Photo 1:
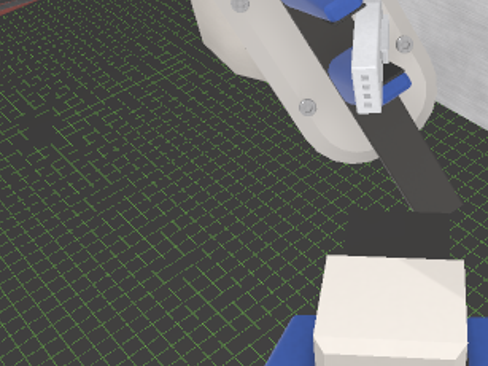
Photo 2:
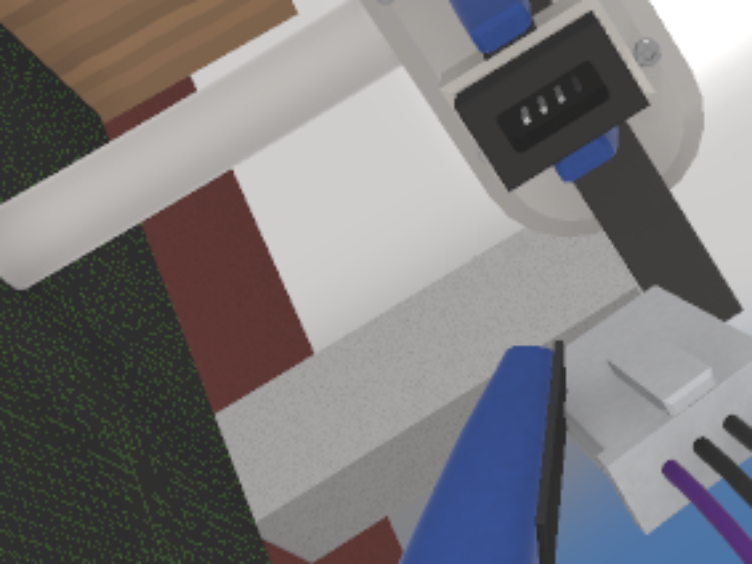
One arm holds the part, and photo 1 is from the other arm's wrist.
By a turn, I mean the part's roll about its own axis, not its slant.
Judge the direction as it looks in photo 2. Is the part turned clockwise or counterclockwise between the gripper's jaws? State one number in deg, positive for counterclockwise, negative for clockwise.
30

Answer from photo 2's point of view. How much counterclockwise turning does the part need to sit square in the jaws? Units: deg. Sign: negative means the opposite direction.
-30
